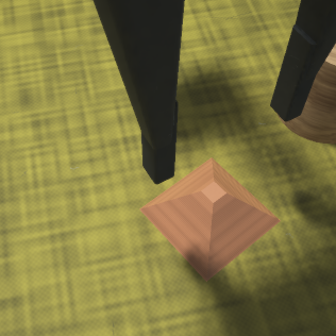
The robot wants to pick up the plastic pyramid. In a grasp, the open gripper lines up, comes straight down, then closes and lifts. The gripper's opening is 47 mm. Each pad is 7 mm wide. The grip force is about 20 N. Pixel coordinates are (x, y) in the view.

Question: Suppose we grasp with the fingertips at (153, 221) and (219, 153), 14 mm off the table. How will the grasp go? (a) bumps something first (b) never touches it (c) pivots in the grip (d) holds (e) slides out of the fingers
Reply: e
